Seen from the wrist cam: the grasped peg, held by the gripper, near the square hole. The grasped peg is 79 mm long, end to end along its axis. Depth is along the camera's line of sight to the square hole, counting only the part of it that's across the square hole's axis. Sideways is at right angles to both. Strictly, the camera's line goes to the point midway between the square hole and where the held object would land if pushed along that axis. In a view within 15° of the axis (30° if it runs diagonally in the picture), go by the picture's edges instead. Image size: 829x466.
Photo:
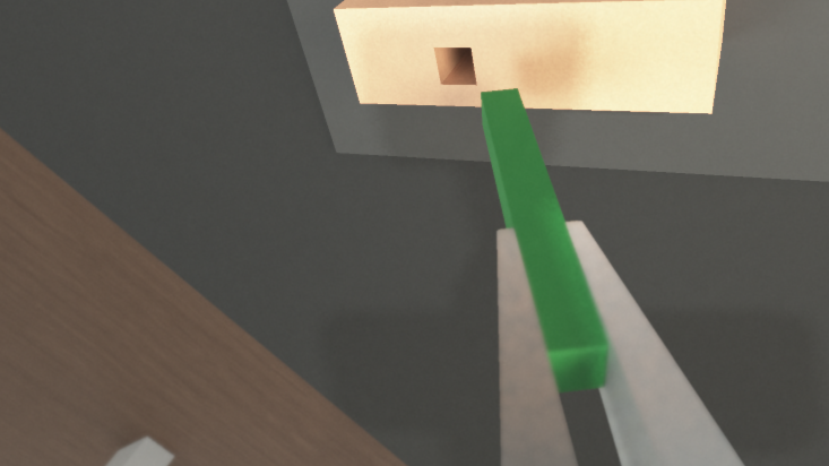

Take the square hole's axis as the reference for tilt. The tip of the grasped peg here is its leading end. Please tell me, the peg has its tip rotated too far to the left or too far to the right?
Too far to the left.
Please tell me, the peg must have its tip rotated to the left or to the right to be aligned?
To the right.
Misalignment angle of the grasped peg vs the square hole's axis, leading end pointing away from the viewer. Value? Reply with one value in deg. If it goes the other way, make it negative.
+17
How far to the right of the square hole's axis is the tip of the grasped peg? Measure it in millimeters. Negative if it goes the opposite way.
+13.5
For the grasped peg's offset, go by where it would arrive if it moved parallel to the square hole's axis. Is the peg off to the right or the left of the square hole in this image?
The right
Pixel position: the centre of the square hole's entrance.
[455, 66]
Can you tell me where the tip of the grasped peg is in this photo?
[499, 106]
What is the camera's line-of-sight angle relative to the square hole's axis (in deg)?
33
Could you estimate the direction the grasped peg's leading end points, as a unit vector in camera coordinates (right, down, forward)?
[-0.10, -0.62, 0.78]
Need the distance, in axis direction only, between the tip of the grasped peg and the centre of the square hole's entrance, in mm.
9.9
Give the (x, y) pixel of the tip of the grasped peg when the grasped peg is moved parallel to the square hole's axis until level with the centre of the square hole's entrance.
[512, 86]
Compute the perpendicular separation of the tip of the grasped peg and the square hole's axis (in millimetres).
14.4
